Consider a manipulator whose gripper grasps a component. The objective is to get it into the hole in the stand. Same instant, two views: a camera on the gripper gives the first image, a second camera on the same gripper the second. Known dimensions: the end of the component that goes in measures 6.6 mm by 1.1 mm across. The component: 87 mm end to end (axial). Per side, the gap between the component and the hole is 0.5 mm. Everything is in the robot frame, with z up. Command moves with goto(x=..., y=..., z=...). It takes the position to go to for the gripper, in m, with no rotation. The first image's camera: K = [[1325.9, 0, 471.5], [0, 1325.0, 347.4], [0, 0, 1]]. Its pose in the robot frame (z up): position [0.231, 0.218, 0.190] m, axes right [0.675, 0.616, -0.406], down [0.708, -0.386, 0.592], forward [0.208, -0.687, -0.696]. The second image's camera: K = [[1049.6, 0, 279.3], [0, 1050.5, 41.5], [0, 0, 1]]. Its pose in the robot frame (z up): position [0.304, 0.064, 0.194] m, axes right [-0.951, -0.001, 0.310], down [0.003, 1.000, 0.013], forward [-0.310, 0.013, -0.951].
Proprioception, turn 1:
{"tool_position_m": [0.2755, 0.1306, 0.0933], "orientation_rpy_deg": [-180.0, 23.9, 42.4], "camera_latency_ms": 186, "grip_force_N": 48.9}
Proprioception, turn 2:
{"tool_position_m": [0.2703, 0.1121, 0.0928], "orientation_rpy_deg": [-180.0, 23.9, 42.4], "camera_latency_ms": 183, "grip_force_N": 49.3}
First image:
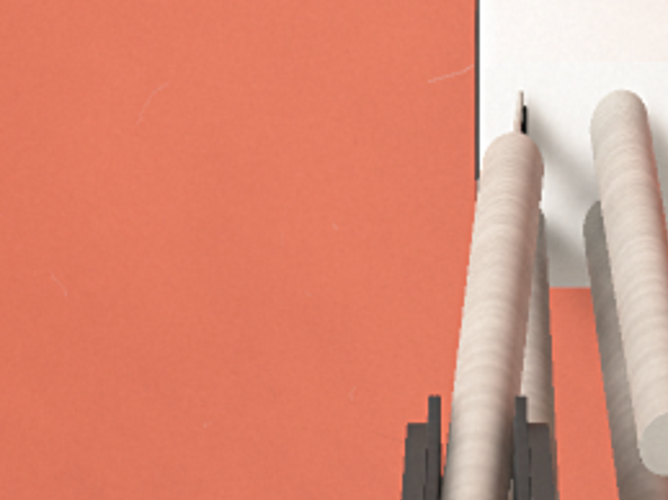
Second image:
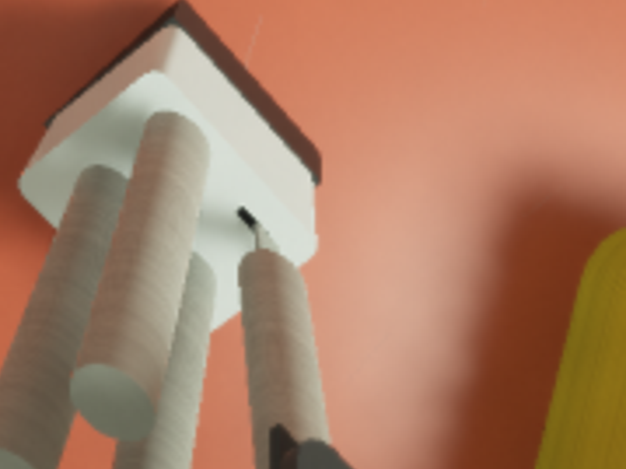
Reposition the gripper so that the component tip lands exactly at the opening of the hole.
goto(x=0.2726, y=0.1099, z=0.0925)
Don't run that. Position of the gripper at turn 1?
[0.2755, 0.1306, 0.0933]
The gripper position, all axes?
[0.2703, 0.1121, 0.0928]
